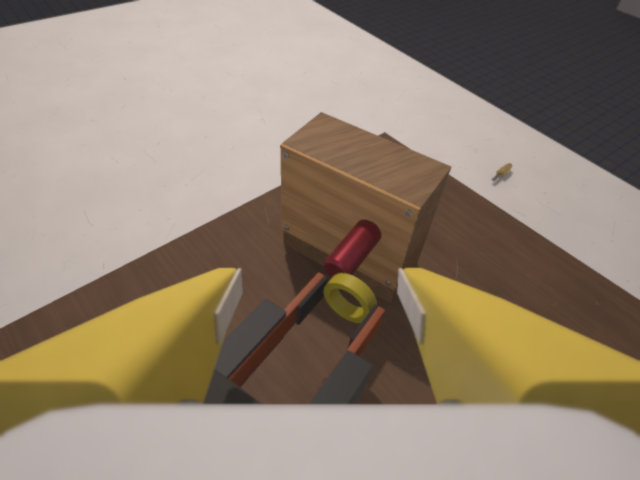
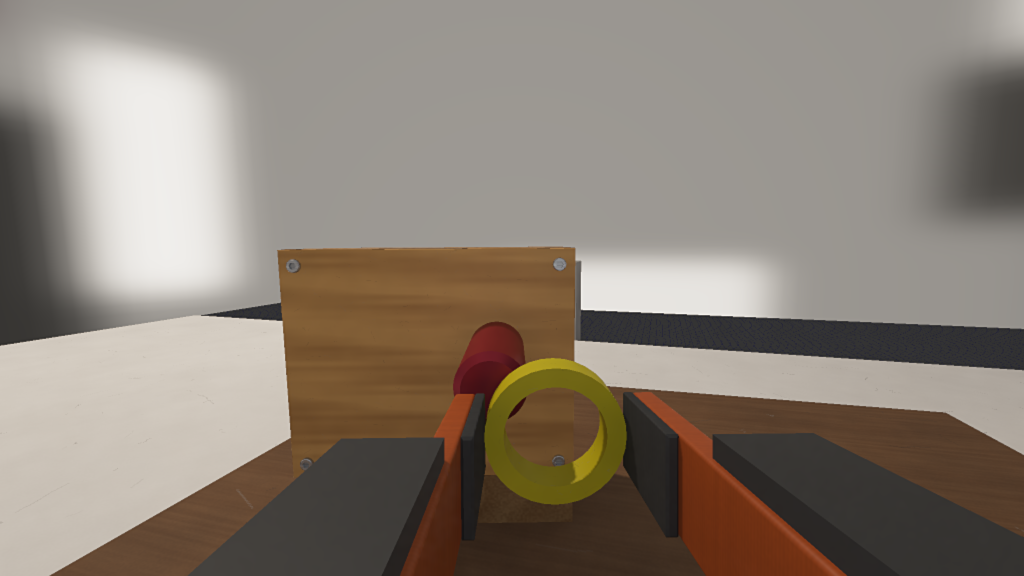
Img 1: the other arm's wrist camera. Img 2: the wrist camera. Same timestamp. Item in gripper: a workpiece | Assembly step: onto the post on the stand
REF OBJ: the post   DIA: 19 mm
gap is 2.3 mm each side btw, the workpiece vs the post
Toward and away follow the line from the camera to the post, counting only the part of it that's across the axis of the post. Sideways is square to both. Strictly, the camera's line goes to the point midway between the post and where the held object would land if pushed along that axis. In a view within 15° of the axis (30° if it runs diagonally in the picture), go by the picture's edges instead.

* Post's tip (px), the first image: [334, 272]
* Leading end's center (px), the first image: [353, 293]
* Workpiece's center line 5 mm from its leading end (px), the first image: [349, 298]
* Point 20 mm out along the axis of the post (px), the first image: [316, 294]
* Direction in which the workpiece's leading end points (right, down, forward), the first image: [0.56, -0.60, 0.57]
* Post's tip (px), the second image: [490, 390]
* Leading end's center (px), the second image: [552, 421]
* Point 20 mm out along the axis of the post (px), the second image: [484, 424]
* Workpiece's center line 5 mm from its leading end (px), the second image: [553, 430]
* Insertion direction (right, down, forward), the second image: [-0.01, -0.12, 0.99]
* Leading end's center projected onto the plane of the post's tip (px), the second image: [551, 419]
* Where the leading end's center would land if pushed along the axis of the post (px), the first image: [355, 291]

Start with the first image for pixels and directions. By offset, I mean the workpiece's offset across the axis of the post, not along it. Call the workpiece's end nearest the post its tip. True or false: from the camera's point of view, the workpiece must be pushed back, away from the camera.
False

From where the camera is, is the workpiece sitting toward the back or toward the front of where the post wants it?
back

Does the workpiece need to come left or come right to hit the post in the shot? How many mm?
Left, 17.0 mm

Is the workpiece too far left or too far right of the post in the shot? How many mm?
Right, 17.0 mm

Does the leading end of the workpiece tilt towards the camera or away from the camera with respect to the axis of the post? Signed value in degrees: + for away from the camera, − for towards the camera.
0.3

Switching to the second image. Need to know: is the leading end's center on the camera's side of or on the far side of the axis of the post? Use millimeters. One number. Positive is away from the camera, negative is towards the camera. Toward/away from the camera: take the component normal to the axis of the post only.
8.3
